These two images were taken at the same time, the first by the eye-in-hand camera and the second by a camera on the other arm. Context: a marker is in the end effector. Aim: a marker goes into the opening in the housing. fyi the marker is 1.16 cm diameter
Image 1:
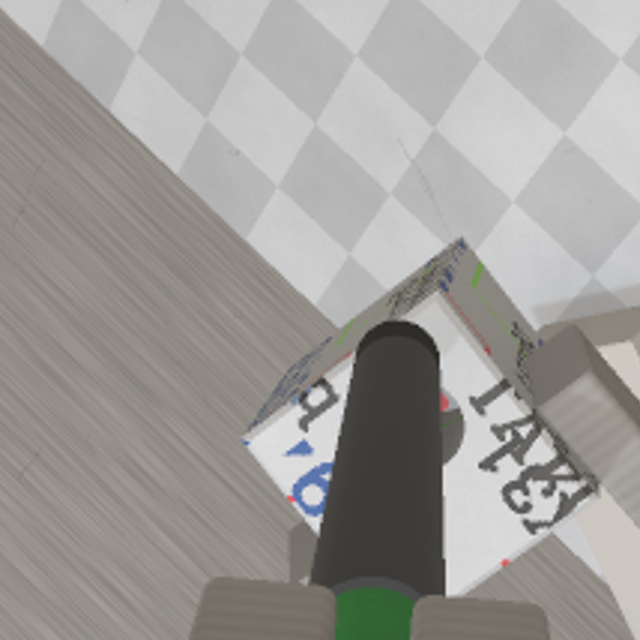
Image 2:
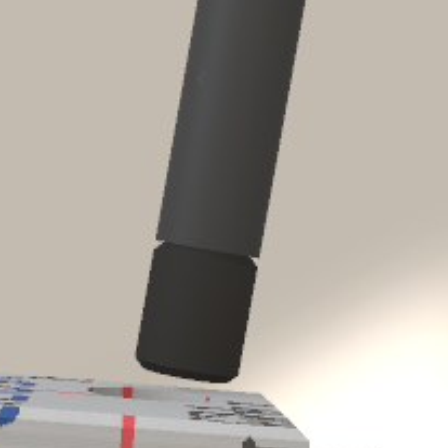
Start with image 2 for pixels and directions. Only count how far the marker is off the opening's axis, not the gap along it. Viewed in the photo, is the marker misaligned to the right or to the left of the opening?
Right

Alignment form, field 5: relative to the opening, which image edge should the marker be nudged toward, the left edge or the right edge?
Left edge

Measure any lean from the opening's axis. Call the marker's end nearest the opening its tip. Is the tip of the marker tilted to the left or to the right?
The tip is tilted to the left.

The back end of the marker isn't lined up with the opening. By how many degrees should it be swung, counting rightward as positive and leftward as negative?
-5.5°

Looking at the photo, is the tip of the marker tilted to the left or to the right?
To the left.

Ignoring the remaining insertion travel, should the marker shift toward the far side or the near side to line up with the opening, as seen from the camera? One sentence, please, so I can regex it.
It should shift toward the near side.

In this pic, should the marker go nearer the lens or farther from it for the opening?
Nearer
